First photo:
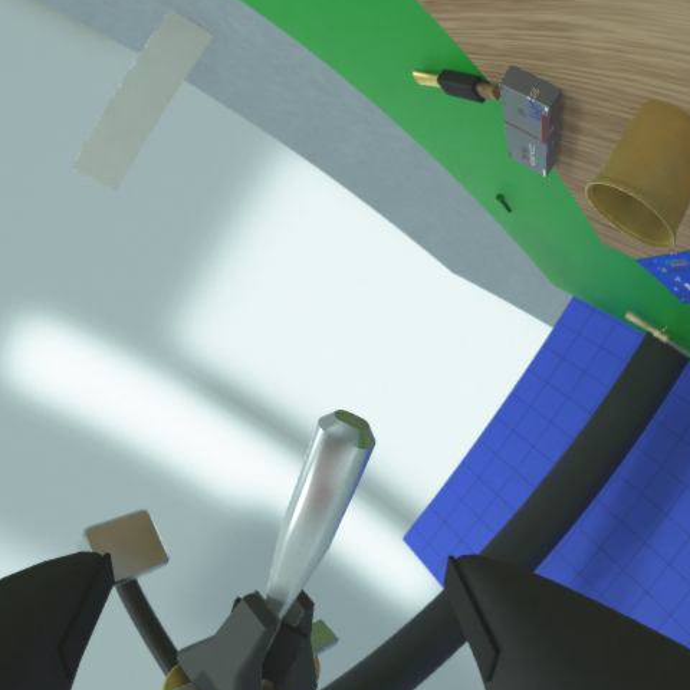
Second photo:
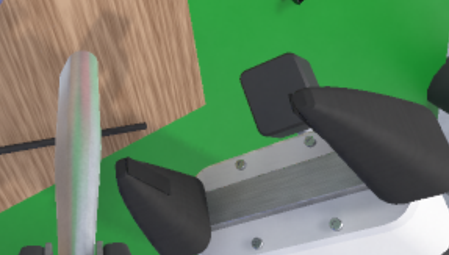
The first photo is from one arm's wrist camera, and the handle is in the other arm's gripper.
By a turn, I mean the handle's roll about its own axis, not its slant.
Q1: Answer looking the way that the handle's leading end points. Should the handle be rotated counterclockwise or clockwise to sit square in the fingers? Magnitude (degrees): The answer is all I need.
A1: Counterclockwise, 27 deg
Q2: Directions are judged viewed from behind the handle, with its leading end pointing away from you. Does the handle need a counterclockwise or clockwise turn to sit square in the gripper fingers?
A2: Counterclockwise
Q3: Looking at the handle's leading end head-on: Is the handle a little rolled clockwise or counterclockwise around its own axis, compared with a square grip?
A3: Counterclockwise
